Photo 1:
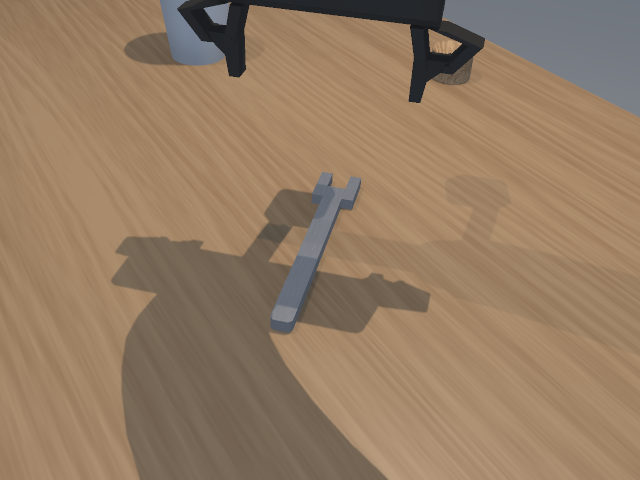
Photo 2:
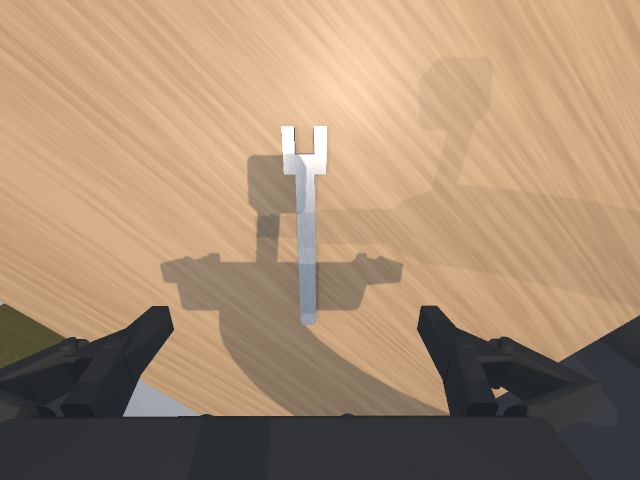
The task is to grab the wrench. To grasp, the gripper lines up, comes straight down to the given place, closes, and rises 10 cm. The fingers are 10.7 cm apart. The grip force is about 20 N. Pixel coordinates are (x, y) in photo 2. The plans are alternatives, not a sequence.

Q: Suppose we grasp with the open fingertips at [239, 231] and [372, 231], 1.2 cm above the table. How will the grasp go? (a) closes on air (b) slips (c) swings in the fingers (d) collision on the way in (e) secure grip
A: a

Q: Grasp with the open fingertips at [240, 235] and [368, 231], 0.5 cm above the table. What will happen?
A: It's held firmly, and lifts cleanly.

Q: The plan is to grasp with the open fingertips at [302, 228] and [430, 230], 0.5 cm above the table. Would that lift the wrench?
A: No.

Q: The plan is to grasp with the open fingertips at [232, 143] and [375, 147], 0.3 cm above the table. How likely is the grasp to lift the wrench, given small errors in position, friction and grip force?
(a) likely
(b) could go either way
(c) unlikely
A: a

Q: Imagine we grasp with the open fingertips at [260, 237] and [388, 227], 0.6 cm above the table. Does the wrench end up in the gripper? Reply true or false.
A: true

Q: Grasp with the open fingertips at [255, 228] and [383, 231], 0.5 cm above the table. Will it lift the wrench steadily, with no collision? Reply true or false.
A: true

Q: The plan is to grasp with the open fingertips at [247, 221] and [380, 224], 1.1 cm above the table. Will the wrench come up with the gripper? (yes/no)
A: no

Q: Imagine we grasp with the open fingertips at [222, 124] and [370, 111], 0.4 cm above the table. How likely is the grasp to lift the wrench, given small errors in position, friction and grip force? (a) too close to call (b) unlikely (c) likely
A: a
